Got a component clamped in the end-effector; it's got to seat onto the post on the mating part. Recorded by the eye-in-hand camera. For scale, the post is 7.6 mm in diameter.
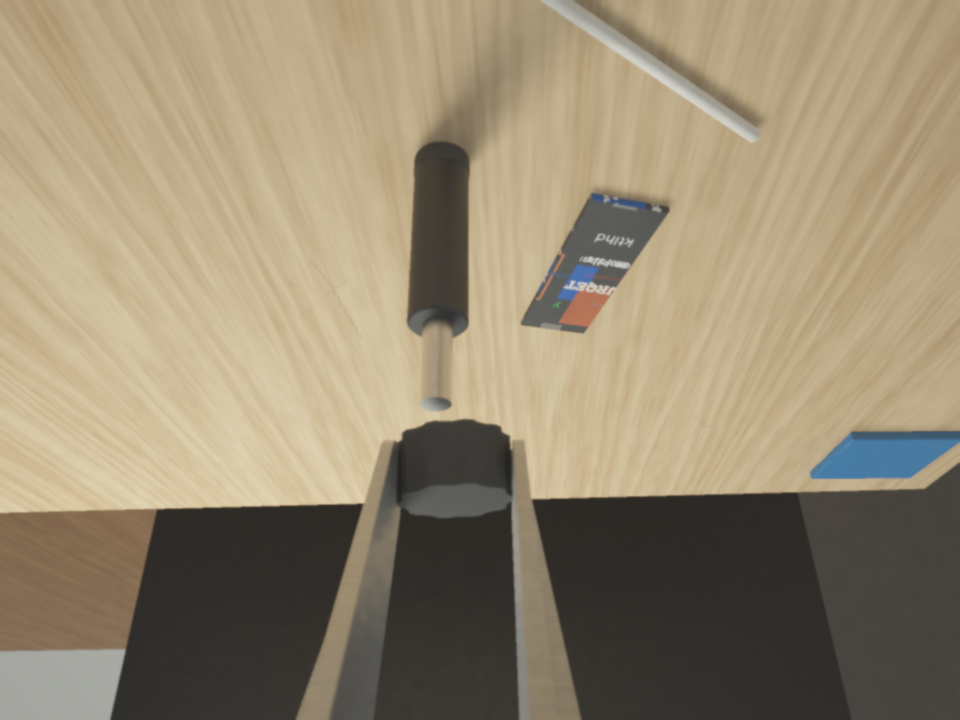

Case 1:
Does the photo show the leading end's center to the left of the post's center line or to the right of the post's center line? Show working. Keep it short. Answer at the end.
Leading end at [453, 440], post at [435, 404]
Gap along the axis ≈ 8.8 mm
Pushed straight on, it lands at [454, 406]
Its miss has a component of 18.5 px to the right
Scale that way ≈ 4.27 px/mm
Offset = 18.5 / 4.27 = 4.3 mm
Final answer: right

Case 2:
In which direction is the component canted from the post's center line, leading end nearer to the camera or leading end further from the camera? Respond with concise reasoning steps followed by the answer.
Leading end at [453, 440]
10 mm back along its center line: [455, 482]
If it were straight, that would be at [453, 481]
The difference has a component of 0.9 px further from the camera
At about 1.64 px/mm, that's 0.9 / 1.64 = 0.5 mm
Its rear end leans asin(0.5 / 10) = 3° that way, so its leading end points nearer to the camera
Final answer: nearer

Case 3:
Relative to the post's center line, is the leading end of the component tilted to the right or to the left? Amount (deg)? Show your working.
Leading end at [453, 440]
10 mm back along its center line: [455, 482]
If it were straight, that would be at [453, 481]
The difference has a component of 1.9 px to the right
At about 4.5 px/mm, that's 1.9 / 4.5 = 0.4 mm
Its rear end leans asin(0.4 / 10) = 2° that way, so its leading end points to the left
Final answer: left, 2°
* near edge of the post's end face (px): [435, 396]
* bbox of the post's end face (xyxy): [419, 396, 451, 411]
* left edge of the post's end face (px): [419, 404]
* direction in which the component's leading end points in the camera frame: [-0.05, -0.89, 0.46]
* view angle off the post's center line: 63°
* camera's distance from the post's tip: 17.2 cm
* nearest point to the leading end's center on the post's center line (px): [434, 438]
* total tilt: 4°
